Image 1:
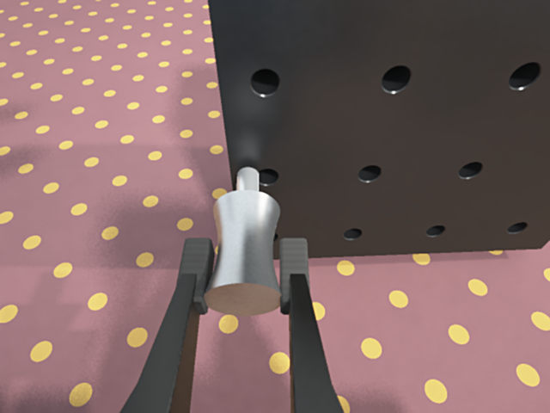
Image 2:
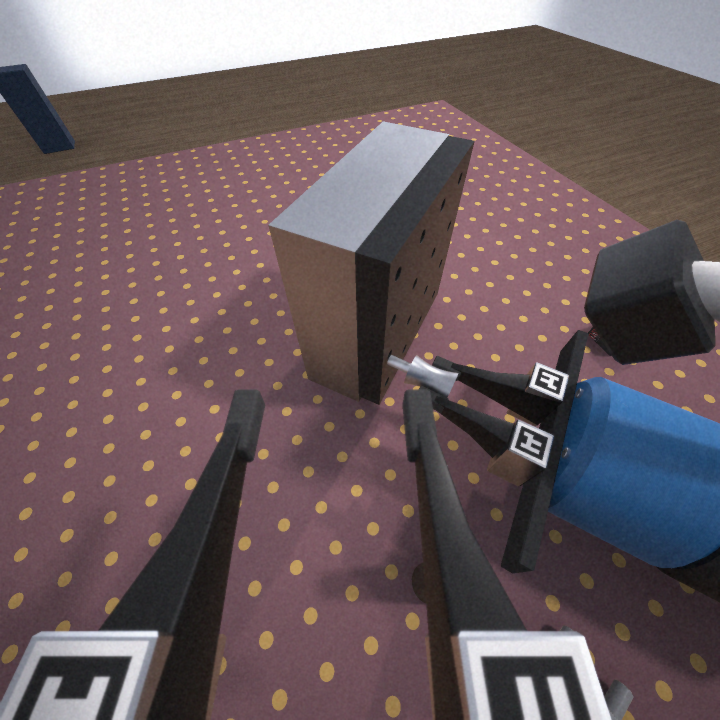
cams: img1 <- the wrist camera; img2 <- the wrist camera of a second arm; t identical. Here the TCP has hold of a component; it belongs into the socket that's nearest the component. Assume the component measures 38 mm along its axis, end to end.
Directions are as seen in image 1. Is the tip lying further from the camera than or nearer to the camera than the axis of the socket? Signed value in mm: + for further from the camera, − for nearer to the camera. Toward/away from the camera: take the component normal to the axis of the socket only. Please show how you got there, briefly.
Image 1: tip at (248, 174), socket at (267, 177)
Image 2: tip at (389, 359), socket at (389, 354)
Let g be the gap along the axis, d the offset away from image 1's camera, and s the offset to the right in image 1
s ≈ -5.5 mm
In image 1 it looks -1.0 mm out along the axis: 0.71 g + 0.71 d + 0.03 s = -1.0
In image 2 it looks 0.7 mm out along the axis: 0.98 g + 0.16 d + 0.11 s = 0.7
Solving: g = 1.8 mm, d = -3.0 mm
So: -3.0
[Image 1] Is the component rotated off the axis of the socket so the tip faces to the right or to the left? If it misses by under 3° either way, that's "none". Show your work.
Tip at (248, 174)
30 mm back along its center line: (244, 268)
If it were straight, that would be at (247, 266)
The difference has a component of 3.4 px to the left
At about 4.34 px/mm, that's 3.4 / 4.34 = 0.8 mm
Its rear end leans asin(0.8 / 30) = 2° that way, so its tip points to the right
So: none
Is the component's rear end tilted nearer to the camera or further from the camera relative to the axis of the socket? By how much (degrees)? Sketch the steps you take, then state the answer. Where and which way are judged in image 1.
If it were straight, the component would be seen about 44° from end-on
It's seen about 47° from end-on
Its rear end leans 47 - 44 = 3° further from the camera, so its tip points nearer to the camera
So: 3° further
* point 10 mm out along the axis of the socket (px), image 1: (268, 202)
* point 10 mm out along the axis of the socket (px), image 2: (405, 361)
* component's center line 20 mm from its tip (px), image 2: (421, 374)
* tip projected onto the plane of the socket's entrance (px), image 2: (386, 358)
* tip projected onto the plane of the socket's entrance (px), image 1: (248, 169)
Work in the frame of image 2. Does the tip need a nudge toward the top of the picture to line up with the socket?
yes
